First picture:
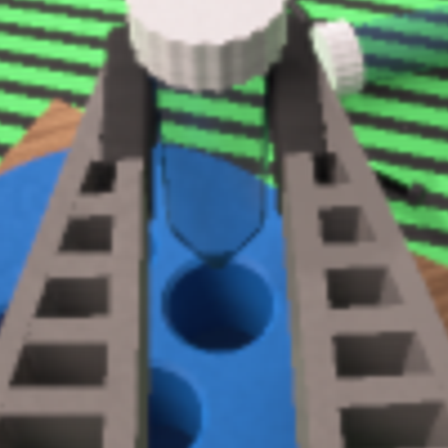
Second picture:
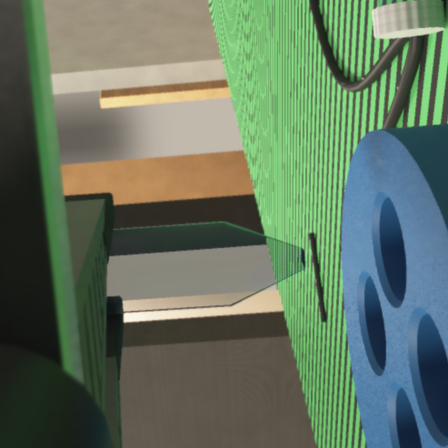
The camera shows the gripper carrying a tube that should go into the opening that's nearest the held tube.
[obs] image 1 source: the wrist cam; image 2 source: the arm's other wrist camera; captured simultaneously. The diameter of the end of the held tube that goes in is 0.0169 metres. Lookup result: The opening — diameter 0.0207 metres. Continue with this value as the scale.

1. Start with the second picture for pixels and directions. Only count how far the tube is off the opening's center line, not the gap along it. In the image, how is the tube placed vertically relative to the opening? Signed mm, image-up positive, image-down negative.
-1 mm
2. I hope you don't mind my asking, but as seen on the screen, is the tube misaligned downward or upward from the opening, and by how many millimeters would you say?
Downward, 1 mm
